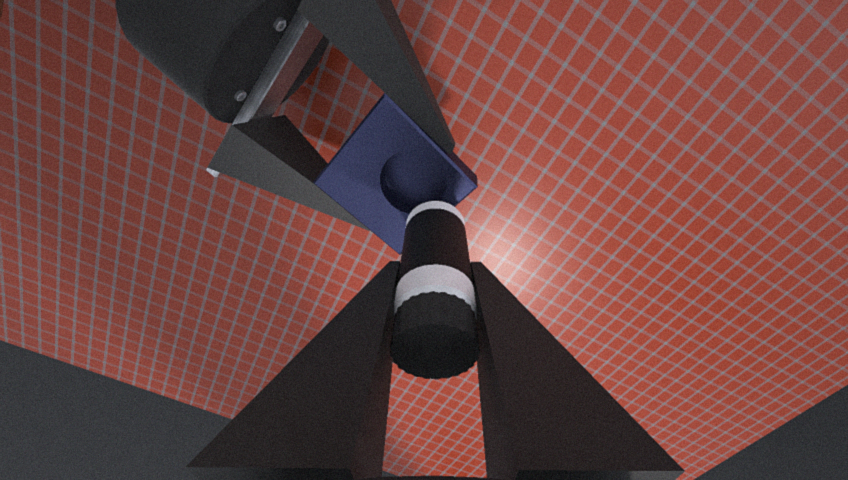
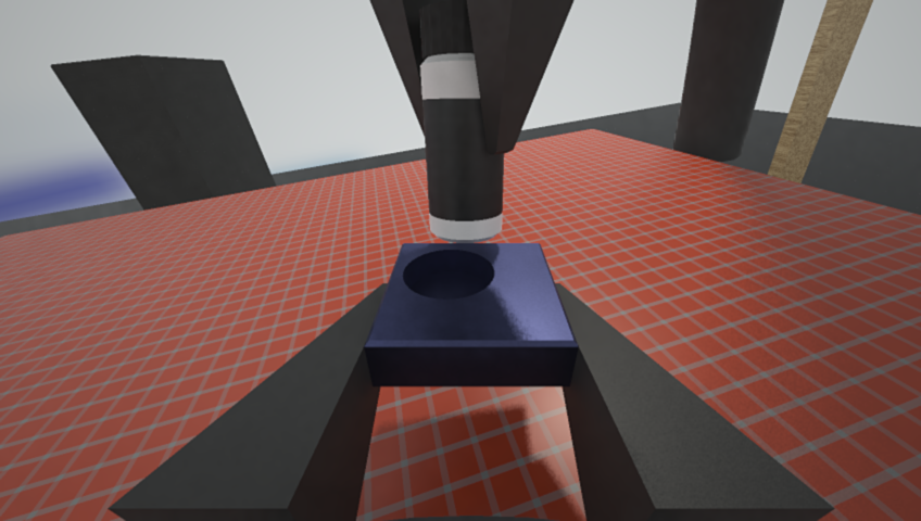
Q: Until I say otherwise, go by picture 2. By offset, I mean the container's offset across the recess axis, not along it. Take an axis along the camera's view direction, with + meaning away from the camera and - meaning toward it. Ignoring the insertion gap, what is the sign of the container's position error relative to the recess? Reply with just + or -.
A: +

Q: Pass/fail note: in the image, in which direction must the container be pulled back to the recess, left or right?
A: Left

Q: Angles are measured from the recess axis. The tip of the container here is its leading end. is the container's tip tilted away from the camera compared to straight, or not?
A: no
